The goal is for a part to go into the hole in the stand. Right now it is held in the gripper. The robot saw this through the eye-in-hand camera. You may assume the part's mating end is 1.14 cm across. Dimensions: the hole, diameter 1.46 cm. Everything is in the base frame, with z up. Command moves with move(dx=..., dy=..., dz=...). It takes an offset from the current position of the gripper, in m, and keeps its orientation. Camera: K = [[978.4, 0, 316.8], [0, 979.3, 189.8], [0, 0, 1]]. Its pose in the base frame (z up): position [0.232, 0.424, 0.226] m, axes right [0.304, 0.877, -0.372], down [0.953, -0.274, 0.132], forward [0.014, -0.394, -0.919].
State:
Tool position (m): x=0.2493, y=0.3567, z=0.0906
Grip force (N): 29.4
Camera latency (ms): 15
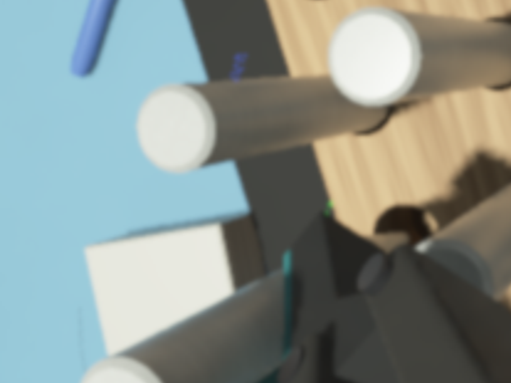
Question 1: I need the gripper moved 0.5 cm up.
move(dx=0.0000, dy=0.0000, dz=0.0050)
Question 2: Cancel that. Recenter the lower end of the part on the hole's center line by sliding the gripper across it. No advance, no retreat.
move(dx=-0.0001, dy=0.0003, dz=0.0000)
